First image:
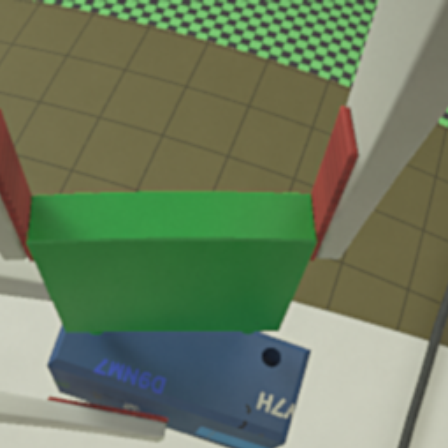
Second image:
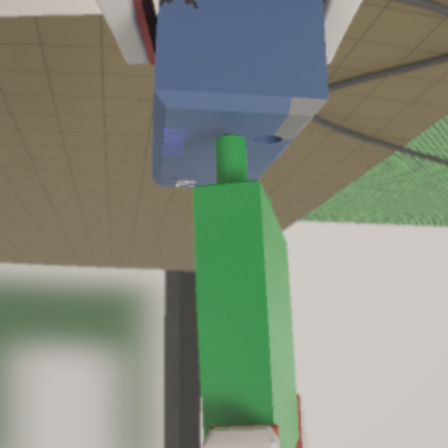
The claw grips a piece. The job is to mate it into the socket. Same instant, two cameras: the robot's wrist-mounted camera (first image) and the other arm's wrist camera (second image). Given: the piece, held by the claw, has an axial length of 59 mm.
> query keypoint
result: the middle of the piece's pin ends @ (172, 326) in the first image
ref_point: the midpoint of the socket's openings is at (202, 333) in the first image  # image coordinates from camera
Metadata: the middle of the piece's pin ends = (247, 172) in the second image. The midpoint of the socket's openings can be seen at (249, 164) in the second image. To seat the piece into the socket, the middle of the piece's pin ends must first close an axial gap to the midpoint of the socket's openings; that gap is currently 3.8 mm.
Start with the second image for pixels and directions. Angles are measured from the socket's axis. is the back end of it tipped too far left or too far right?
right

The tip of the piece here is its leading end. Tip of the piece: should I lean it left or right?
Right.

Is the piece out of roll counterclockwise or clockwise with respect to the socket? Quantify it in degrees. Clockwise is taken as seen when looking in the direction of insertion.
18° counterclockwise

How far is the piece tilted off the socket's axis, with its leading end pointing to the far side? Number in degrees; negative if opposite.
+5

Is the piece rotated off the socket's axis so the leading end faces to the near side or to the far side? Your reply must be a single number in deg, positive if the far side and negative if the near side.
+5

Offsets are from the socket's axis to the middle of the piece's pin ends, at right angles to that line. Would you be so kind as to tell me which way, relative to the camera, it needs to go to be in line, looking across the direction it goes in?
Away from the camera

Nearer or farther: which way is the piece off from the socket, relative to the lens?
Nearer

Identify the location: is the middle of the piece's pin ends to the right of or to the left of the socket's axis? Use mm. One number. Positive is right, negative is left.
-0.4
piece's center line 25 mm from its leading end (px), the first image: (172, 287)
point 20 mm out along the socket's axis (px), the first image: (212, 311)
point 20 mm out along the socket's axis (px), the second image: (249, 253)
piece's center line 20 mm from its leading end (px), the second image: (252, 268)
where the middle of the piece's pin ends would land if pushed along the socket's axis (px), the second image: (247, 154)
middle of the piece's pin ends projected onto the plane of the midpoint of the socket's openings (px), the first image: (171, 330)

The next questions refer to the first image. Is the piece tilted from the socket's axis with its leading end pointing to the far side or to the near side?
near side

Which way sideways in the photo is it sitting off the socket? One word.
left
